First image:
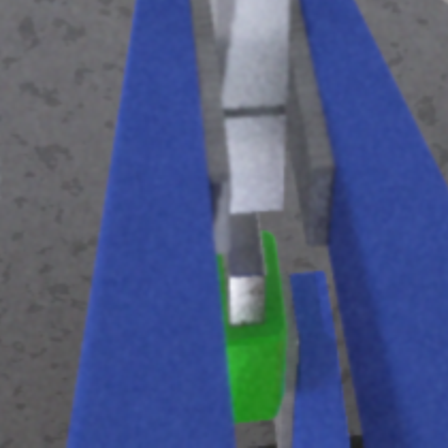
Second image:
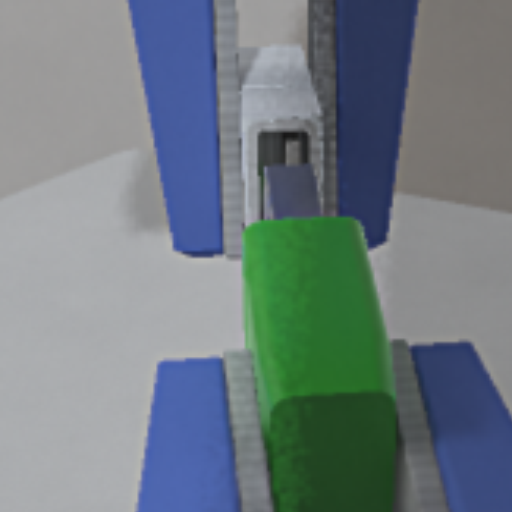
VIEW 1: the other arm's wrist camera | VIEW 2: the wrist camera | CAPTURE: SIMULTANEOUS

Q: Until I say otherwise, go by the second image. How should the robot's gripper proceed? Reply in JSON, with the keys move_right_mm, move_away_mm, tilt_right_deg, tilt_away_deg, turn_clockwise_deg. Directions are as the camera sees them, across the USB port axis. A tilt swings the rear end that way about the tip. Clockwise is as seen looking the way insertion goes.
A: {"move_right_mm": 0.0, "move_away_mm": 0.0, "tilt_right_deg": 0, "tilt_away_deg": -15, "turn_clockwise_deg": 0}
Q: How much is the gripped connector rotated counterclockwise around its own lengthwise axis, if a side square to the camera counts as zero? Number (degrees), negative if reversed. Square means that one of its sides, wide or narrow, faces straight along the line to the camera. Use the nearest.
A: -8
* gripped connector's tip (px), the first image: [242, 232]
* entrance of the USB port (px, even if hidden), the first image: [243, 169]
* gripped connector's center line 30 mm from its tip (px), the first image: [242, 353]
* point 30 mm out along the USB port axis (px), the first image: [241, 353]
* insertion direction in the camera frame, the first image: [0.02, -0.88, -0.47]
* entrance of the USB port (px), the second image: [284, 194]
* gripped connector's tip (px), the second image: [289, 222]
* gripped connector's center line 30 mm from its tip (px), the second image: [325, 428]
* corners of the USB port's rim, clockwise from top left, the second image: [256, 131], [308, 129], [311, 255], [261, 257]
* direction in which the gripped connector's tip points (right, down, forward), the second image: [-0.13, -0.57, 0.81]
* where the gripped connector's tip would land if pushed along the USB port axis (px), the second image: [284, 194]
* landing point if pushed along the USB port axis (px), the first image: [243, 169]
